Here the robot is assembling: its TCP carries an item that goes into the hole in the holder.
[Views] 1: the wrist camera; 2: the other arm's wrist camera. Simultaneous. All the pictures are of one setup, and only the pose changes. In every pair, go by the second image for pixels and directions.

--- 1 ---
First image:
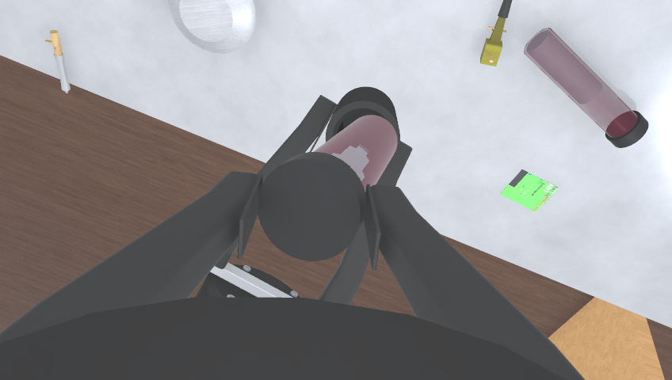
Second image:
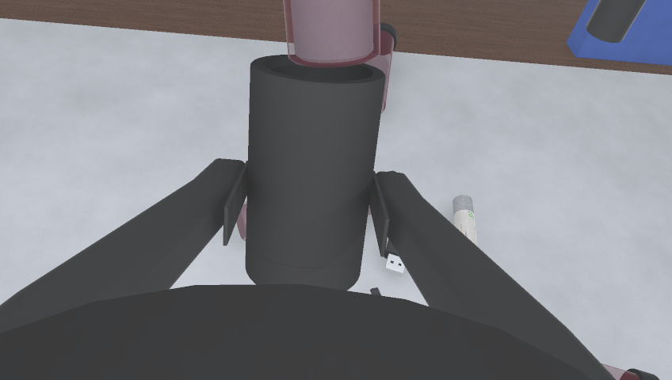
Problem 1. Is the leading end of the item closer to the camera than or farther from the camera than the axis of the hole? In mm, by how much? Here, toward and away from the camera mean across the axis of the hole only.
farther, 2 mm

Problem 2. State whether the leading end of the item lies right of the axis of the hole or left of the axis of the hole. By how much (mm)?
right, 4 mm

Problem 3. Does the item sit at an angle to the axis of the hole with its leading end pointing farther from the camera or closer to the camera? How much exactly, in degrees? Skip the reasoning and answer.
farther, 3°

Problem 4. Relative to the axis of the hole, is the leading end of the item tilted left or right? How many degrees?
right, 8°

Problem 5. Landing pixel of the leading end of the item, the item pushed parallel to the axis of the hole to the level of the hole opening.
(333, 67)

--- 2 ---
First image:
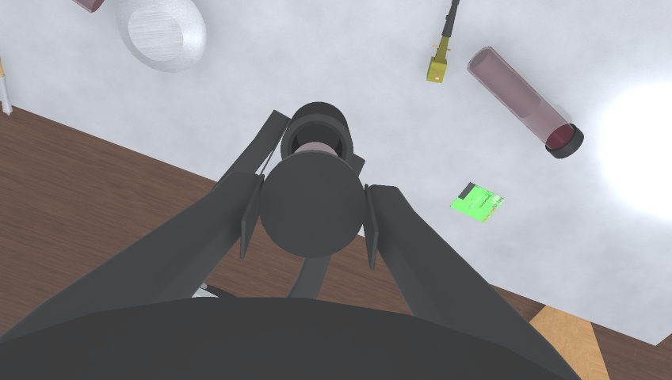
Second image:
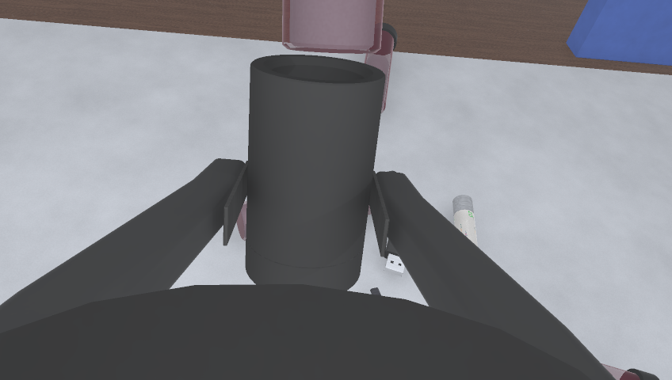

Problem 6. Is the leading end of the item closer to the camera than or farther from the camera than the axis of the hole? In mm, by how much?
closer, 7 mm

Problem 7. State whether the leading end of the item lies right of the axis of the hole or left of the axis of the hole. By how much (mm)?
right, 3 mm

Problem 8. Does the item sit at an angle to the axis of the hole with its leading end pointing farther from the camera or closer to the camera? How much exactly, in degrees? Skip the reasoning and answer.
closer, 6°

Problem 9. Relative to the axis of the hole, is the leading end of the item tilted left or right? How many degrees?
right, 3°

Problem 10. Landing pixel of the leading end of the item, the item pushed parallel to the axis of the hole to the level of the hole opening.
(329, 73)

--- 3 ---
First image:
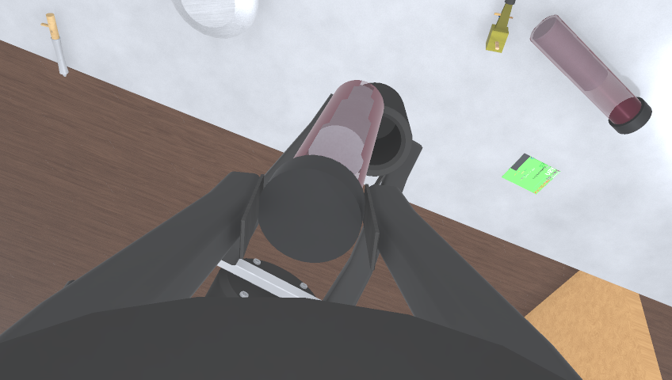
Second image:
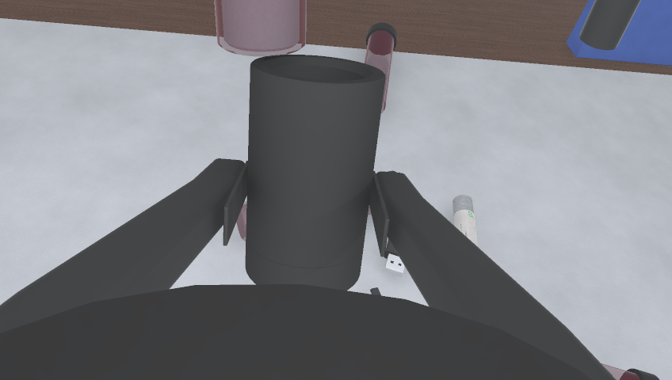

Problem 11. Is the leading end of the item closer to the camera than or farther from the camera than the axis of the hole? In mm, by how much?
farther, 12 mm

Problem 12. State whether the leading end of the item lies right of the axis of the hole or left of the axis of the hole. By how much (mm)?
left, 16 mm

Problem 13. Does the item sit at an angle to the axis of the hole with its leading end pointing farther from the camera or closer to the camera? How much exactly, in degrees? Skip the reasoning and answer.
farther, 6°

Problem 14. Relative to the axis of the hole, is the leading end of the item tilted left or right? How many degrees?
right, 3°

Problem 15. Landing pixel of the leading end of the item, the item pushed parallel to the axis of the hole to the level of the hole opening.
(261, 54)

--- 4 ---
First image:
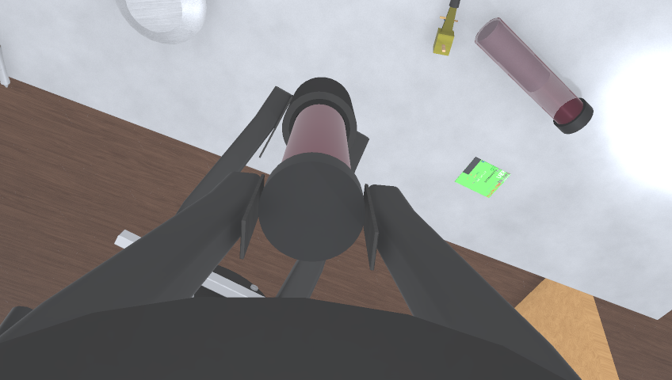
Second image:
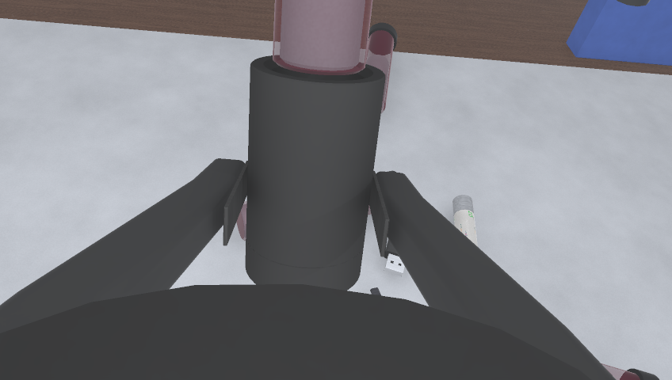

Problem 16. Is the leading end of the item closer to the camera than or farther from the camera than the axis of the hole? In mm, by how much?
0 mm

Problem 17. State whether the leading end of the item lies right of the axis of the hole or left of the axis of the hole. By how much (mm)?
0 mm

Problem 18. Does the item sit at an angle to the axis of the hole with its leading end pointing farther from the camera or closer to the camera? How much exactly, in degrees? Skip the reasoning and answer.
0°

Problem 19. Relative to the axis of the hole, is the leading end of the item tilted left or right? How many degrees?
0°

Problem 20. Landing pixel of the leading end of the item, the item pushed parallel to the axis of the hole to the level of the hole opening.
(318, 67)

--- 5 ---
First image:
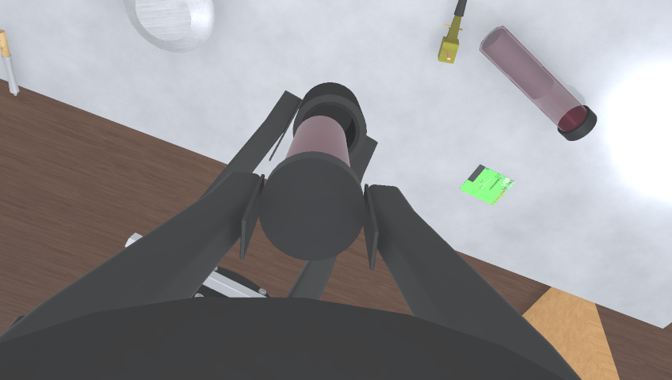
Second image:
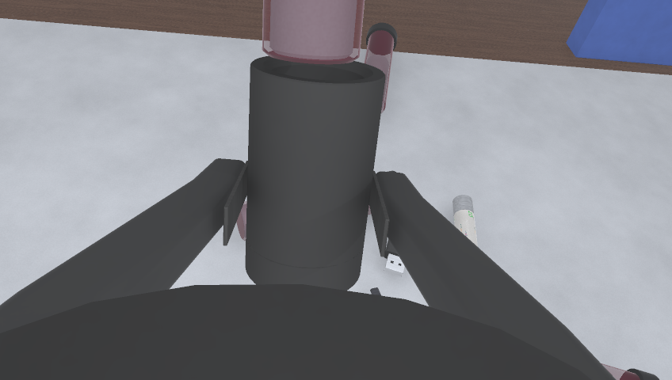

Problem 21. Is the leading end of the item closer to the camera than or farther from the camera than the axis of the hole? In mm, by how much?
closer, 5 mm

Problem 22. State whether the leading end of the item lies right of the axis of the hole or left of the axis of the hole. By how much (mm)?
left, 2 mm

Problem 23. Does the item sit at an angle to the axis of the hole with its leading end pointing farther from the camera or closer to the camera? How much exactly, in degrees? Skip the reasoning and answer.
closer, 1°

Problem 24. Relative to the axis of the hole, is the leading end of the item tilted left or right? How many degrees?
right, 1°

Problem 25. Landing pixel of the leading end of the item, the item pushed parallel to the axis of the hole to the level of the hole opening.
(309, 71)

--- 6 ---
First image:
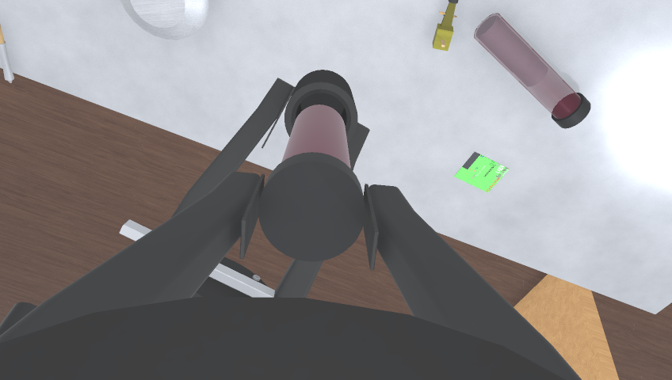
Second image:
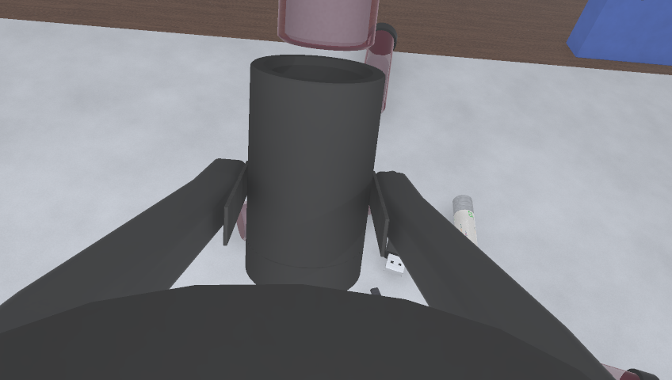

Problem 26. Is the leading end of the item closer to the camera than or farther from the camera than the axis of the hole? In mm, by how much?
closer, 4 mm

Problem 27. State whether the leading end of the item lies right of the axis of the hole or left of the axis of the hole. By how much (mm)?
right, 1 mm

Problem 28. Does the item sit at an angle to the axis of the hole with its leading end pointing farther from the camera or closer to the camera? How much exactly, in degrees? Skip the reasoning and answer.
0°

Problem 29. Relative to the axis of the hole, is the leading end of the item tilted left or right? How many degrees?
0°

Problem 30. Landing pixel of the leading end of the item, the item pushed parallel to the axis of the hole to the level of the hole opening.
(323, 70)
